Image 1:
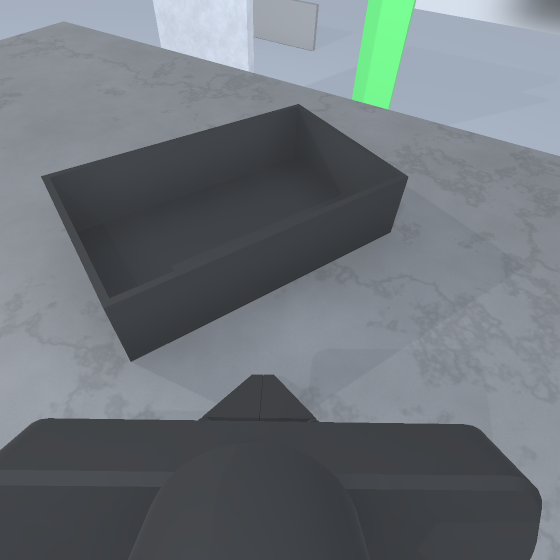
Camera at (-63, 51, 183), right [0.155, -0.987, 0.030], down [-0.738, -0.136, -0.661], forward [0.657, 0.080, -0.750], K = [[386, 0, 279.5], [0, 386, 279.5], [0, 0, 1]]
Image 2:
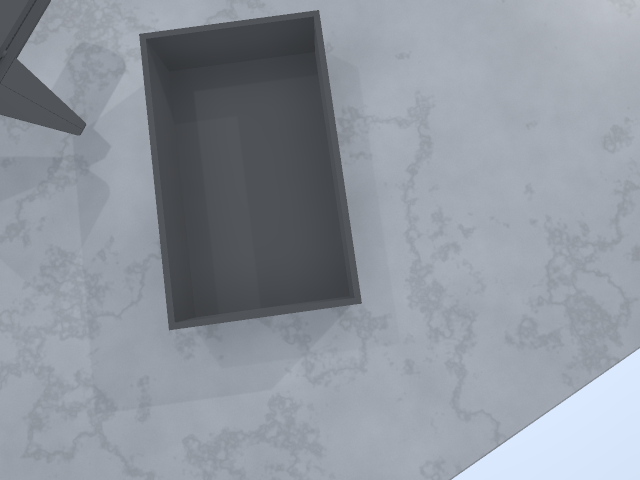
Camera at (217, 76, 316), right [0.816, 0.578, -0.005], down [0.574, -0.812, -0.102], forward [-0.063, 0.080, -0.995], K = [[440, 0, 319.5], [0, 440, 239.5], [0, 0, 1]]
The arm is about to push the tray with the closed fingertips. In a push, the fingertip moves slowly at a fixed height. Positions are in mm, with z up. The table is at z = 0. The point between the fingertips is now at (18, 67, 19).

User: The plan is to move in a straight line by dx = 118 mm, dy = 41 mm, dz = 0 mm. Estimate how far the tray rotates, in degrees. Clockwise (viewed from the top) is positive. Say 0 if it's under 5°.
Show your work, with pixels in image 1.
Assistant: The push goes from (263, 381) to (235, 210).
In image 1, it goes mostly up.
The center of mass is at (232, 216).
The push's line passes through the center of mass.
Pushing up, through the center of mass, slides it with almost no turn.
Answer: 0
